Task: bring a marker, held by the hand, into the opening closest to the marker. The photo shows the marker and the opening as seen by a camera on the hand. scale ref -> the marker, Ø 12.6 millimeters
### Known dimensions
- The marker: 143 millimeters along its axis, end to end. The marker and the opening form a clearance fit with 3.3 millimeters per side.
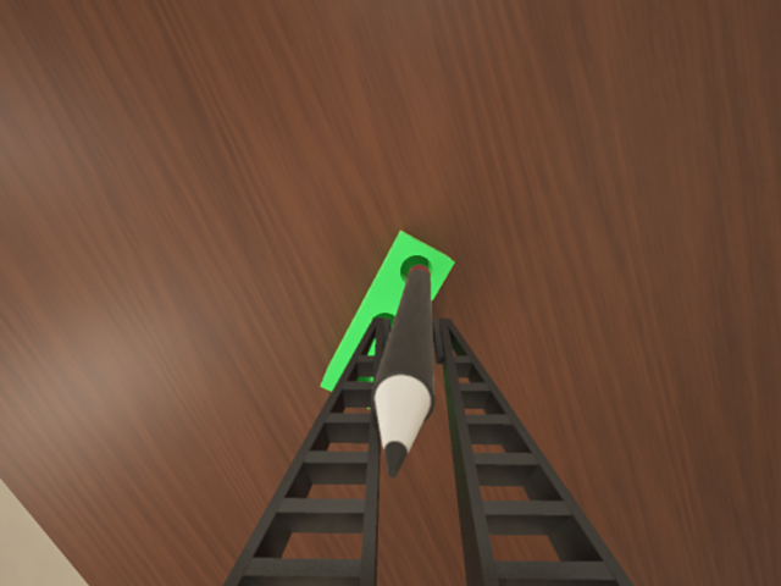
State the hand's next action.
Swing the marker's tail end 6 degrees to the right, pivoting on its leading end. Then guide it straight in.
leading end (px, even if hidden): (419, 275)
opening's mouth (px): (416, 271)
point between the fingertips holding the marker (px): (411, 322)
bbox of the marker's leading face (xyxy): [410, 266, 428, 284]
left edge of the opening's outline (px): (399, 271)
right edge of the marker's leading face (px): (429, 275)
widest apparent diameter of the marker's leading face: 19 px
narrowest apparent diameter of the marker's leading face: 18 px
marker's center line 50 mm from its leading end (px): (416, 299)
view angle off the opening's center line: 11 degrees

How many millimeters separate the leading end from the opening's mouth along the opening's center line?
Hard to tell from nearly end-on: about 0 to 19 mm. A look from the side would settle it.
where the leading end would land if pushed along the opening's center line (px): (418, 273)
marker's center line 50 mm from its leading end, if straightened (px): (429, 299)
